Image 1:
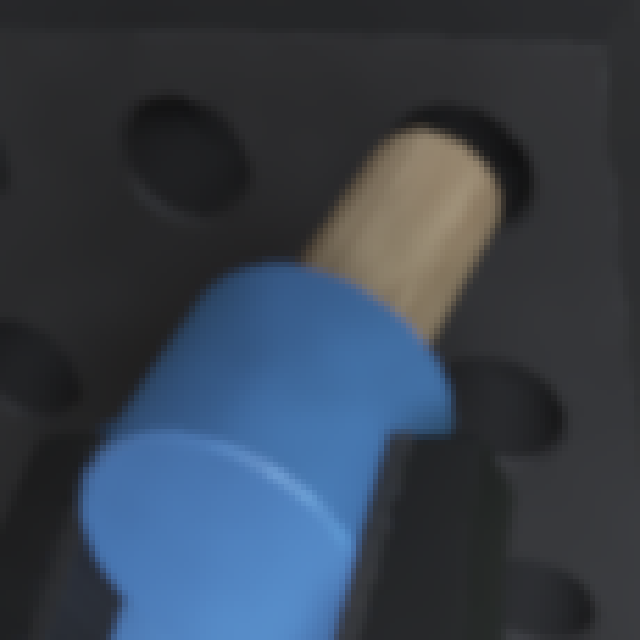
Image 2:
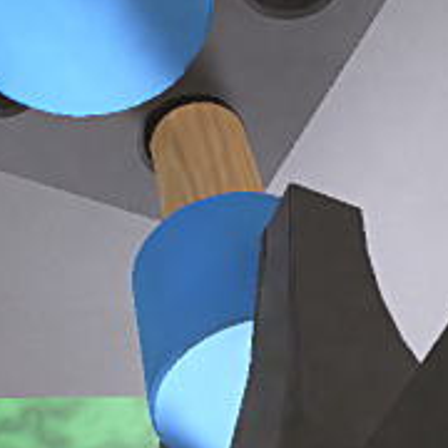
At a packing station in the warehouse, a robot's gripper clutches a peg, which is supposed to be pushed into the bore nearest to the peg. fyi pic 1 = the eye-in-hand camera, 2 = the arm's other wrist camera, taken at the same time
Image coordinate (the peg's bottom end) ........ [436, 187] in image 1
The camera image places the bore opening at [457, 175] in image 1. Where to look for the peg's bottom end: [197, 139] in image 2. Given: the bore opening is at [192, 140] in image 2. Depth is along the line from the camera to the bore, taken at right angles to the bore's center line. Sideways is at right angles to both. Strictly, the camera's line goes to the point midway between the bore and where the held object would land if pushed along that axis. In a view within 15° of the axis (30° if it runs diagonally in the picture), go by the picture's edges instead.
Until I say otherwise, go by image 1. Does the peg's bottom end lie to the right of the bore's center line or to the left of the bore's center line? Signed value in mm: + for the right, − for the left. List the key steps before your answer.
Tip at [436, 187], bore at [457, 175]
Gap along the axis ≈ 1.9 mm
Pushed straight in, it lands at [442, 175]
Its miss has a component of 13.2 px to the left
Scale that way ≈ 10.56 px/mm
Offset = 13.2 / 10.56 = 1.2 mm
Answer: -1.2
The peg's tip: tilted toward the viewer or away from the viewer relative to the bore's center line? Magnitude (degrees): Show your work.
Tip at [436, 187]
30 mm back along its center line: [311, 394]
If it were straight, that would be at [322, 403]
The difference has a component of 2.8 px toward the viewer
At about 8.58 px/mm, that's 2.8 / 8.58 = 0.3 mm
Its rear end leans asin(0.3 / 30) = 1° that way, so its tip points away from the viewer
Answer: 1° away
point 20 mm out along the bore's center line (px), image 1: [386, 309]
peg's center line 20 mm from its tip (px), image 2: [220, 225]
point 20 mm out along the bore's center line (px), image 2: [208, 227]
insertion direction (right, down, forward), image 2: [-0.18, -0.60, 0.78]
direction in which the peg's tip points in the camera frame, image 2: [-0.21, -0.59, 0.78]
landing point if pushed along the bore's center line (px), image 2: [196, 132]
